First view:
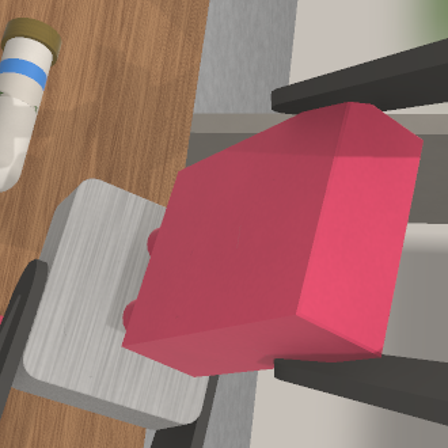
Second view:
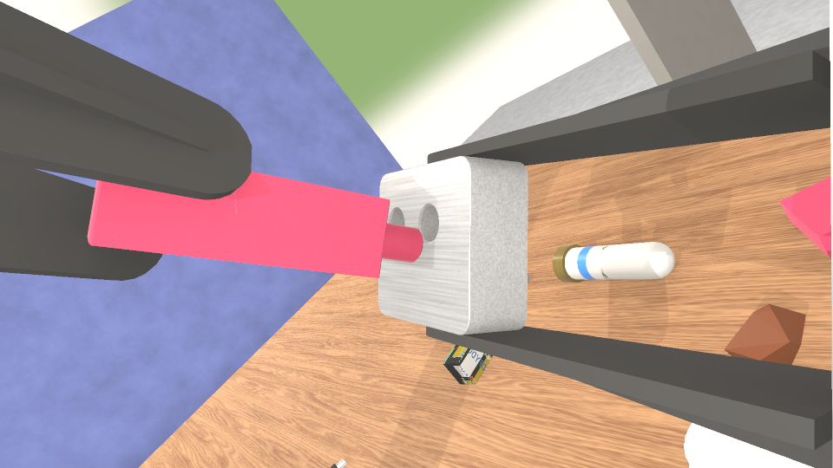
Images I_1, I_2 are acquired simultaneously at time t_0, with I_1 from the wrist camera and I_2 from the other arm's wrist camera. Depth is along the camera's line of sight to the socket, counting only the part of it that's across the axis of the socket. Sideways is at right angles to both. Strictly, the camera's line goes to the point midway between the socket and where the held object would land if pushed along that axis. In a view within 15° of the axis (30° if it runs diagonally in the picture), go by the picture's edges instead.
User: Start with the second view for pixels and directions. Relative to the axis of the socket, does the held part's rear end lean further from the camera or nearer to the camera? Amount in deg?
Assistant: nearer, 2°
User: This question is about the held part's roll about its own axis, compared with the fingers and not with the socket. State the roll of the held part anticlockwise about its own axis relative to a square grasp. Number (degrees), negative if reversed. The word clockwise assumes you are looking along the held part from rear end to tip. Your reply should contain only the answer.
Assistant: -26
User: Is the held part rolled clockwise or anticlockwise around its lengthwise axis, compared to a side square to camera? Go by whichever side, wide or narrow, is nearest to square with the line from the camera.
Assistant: anticlockwise
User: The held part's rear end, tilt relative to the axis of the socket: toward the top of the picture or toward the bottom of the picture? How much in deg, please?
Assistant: up, 7°
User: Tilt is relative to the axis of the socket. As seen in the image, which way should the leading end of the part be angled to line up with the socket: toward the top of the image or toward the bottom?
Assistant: top
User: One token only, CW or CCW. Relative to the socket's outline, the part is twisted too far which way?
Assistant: CW
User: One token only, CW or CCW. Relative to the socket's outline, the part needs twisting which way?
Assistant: CCW
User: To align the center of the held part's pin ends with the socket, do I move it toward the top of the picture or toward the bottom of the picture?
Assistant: up
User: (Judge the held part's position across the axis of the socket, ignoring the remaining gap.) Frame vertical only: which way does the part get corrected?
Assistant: Toward the top
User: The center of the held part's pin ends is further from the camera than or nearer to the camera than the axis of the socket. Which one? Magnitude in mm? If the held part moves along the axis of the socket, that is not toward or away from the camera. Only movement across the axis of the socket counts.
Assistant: nearer, 0.4 mm
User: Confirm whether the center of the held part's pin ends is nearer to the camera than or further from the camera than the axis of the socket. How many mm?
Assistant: nearer, 0.4 mm
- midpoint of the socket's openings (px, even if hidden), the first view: (165, 293)
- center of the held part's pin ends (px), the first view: (151, 282)
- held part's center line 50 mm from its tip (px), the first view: (302, 238)
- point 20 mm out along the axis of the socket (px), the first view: (206, 271)
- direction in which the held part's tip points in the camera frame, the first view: [-0.60, 0.19, 0.78]
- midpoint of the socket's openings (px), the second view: (411, 224)
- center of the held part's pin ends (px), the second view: (397, 244)
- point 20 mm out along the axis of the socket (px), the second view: (336, 222)
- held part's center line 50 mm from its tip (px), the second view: (183, 210)
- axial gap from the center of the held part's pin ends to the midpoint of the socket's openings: 4.0 mm
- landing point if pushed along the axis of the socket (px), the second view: (411, 244)
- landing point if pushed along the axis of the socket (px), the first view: (143, 286)
